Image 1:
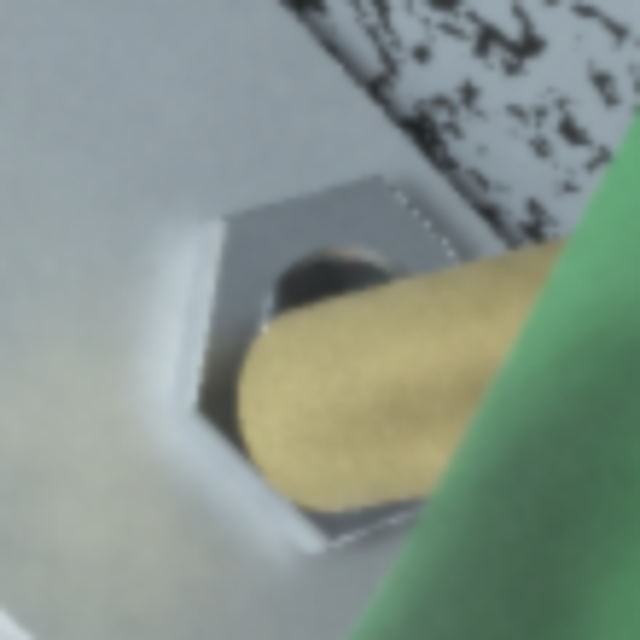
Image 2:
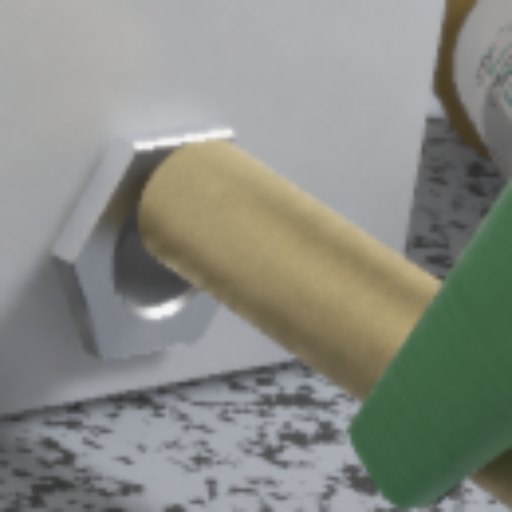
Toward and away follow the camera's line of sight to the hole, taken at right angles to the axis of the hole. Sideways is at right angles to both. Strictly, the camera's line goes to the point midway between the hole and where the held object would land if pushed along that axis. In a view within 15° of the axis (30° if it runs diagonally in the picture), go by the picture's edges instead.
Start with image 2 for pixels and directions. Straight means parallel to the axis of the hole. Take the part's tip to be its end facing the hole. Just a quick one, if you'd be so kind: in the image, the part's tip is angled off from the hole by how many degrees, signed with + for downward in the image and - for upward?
-6°
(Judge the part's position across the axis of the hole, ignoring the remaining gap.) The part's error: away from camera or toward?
Toward the camera.
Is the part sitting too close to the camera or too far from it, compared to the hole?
Too close
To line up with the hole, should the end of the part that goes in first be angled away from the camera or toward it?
toward
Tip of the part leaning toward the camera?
No
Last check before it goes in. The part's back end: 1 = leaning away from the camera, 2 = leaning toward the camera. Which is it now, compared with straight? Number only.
2
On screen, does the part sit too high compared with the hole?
Yes
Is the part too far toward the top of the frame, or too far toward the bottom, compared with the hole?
Too far toward the top
